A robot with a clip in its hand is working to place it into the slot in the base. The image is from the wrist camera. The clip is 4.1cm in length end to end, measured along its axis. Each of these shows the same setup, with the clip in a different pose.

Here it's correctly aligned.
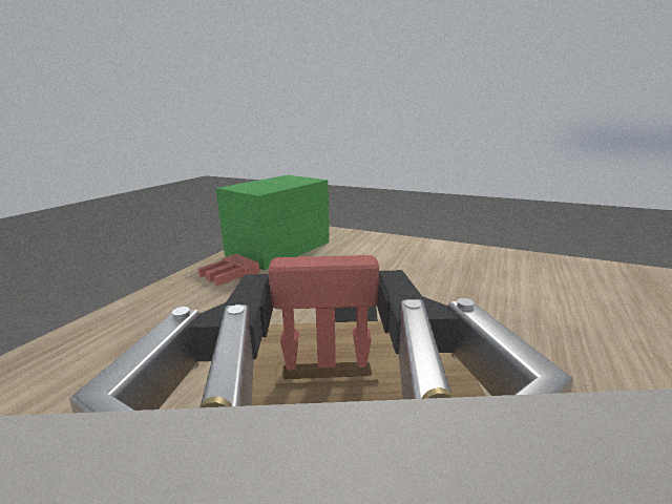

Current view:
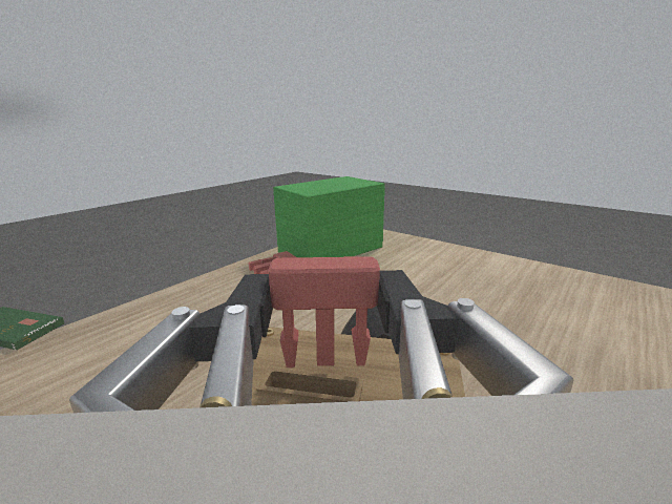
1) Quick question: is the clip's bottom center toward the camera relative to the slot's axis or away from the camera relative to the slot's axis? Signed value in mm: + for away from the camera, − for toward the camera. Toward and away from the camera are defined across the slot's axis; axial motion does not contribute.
6.0
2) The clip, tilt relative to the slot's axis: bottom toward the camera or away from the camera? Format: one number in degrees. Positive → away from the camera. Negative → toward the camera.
3
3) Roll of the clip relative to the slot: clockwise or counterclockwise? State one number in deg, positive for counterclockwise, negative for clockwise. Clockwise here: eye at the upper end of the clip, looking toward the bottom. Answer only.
14
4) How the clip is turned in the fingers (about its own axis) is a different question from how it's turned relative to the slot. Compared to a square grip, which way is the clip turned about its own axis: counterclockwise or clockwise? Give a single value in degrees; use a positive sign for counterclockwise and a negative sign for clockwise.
0
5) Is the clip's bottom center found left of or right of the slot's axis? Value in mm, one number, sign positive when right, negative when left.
6.0
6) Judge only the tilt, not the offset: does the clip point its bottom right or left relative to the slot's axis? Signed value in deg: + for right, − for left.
-1
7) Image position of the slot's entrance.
(310, 383)
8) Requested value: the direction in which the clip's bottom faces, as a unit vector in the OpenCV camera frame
[0.00, 0.91, 0.41]

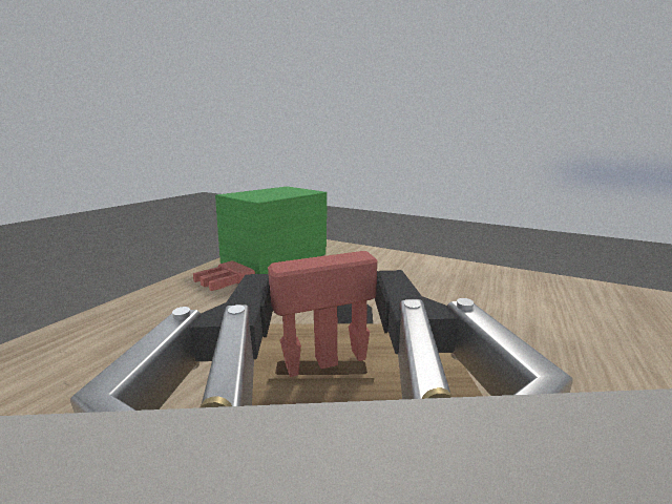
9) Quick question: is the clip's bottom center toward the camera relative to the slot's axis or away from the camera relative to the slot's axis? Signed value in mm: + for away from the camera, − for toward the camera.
2.0
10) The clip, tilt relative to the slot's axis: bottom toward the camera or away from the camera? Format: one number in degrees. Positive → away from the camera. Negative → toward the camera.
3
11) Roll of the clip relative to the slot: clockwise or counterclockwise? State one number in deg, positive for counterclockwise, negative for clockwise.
16
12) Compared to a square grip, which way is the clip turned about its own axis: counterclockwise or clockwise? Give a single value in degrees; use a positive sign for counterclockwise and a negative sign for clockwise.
16
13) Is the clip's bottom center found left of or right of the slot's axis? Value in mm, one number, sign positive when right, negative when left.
1.8
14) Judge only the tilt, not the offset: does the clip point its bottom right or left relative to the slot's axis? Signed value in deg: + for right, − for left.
2
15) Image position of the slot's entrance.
(321, 367)
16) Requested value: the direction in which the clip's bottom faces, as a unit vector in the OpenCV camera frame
[0.01, 0.93, 0.36]

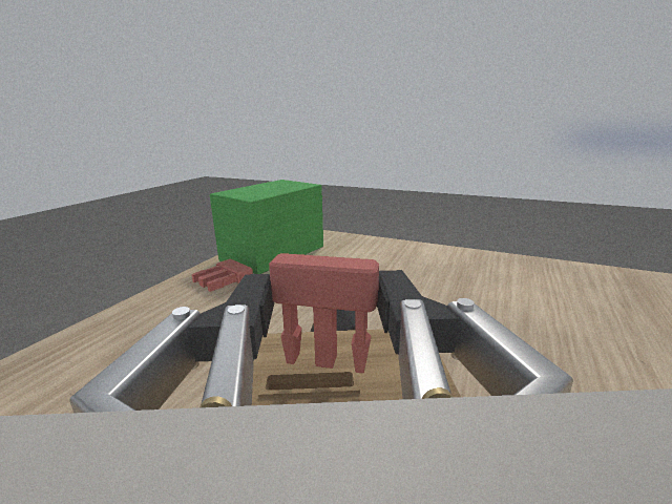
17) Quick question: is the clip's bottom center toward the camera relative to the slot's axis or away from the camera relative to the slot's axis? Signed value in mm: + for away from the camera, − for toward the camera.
-0.7
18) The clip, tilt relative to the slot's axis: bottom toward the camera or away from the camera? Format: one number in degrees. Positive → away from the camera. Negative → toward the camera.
0
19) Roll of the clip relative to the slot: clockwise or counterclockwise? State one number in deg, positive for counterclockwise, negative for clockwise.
-14
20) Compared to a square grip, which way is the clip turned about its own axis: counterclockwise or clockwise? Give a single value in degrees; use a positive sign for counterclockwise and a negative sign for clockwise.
-14
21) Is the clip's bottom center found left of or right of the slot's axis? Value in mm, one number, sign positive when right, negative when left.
6.6
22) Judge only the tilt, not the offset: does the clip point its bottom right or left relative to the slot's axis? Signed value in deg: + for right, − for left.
0
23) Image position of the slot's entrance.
(309, 380)
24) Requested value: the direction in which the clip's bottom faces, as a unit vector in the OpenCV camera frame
[0.01, 0.93, 0.36]

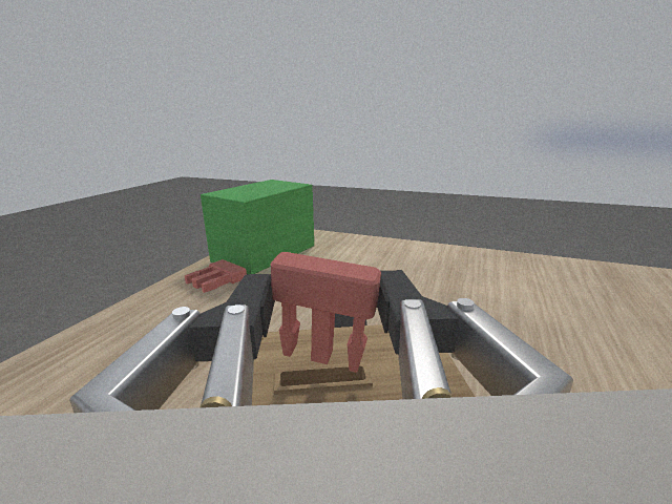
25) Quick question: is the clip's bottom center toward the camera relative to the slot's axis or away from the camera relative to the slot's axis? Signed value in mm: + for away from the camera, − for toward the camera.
0.0
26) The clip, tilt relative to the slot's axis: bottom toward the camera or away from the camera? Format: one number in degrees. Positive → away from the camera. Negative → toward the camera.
8
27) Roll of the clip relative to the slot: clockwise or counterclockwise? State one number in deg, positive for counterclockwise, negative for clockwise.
-20
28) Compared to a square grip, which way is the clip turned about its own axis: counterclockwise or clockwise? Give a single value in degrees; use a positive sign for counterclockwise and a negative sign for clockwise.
-17
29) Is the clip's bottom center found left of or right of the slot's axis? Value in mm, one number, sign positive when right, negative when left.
-0.1
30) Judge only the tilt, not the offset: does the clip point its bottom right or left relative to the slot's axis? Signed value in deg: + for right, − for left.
-3
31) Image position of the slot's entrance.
(322, 375)
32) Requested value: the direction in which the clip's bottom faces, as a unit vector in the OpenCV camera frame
[-0.05, 0.88, 0.48]

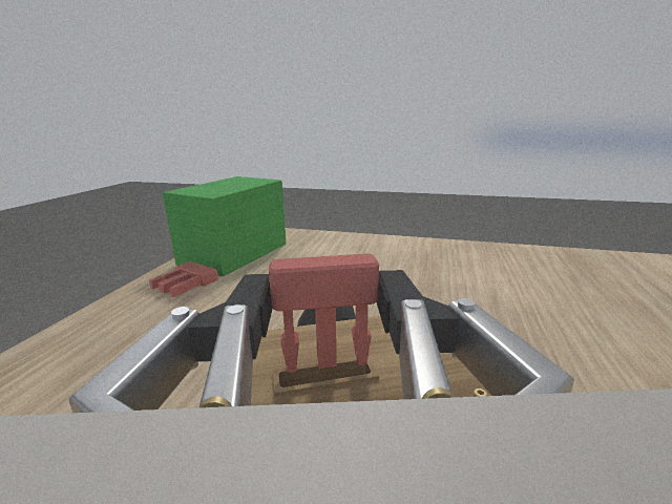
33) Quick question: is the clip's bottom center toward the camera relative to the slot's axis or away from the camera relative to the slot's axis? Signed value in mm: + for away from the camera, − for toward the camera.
3.7
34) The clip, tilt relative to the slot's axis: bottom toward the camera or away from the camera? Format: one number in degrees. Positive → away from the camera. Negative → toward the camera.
0
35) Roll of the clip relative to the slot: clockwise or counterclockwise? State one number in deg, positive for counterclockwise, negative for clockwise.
-5
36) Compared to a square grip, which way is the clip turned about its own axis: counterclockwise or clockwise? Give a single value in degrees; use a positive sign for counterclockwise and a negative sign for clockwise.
5
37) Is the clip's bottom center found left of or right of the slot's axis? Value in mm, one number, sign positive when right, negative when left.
0.8
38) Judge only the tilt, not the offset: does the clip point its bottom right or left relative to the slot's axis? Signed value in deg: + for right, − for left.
0
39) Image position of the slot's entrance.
(324, 372)
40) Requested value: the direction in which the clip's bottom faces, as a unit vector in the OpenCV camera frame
[0.01, 0.93, 0.36]

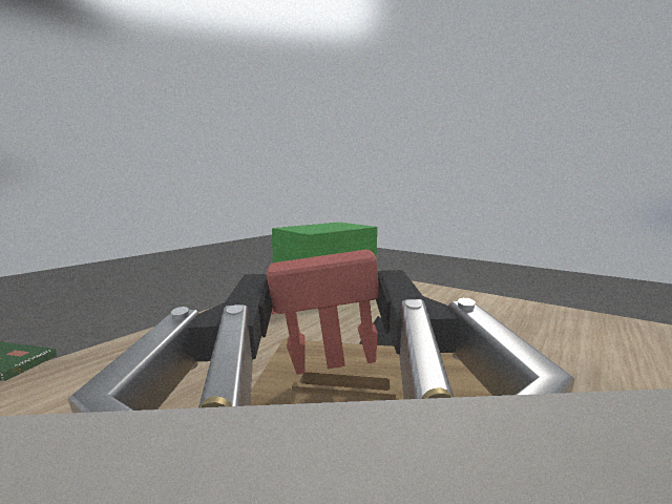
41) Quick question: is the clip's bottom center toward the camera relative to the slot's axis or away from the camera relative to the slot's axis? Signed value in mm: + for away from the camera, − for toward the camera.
0.5
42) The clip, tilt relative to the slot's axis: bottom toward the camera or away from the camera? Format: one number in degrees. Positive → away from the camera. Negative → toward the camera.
9
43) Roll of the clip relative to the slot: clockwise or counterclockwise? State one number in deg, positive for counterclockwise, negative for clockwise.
12
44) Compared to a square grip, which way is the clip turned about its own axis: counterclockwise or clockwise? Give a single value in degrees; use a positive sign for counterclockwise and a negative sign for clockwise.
3
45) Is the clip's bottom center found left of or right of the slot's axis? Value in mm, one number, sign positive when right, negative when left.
-3.6
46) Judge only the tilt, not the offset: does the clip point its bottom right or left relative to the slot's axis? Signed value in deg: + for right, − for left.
7
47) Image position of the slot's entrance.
(344, 380)
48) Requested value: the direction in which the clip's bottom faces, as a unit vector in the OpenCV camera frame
[0.12, 0.94, 0.33]

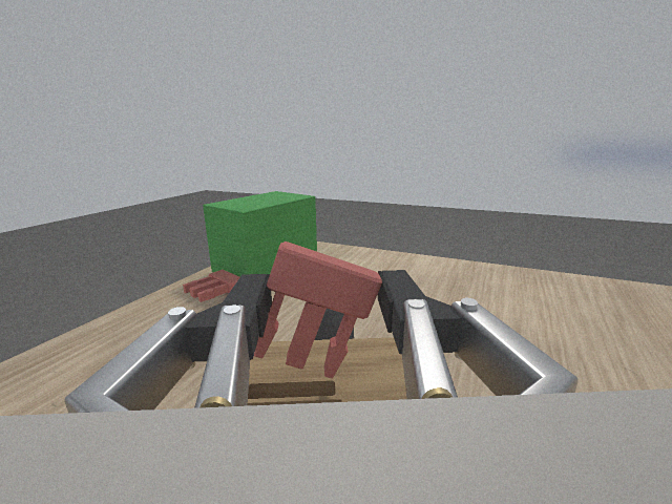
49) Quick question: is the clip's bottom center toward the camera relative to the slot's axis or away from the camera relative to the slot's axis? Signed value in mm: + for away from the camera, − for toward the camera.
-1.2
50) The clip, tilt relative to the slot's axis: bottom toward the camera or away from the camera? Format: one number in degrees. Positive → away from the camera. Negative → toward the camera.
-2
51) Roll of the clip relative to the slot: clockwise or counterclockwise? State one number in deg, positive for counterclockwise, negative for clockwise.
0
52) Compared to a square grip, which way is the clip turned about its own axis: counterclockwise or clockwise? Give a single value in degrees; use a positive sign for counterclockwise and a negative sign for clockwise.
1
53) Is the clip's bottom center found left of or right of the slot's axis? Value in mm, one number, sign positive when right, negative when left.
1.9
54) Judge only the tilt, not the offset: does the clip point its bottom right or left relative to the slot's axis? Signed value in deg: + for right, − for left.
-21
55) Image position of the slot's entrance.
(291, 389)
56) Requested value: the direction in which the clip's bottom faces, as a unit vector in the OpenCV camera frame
[-0.34, 0.91, 0.23]
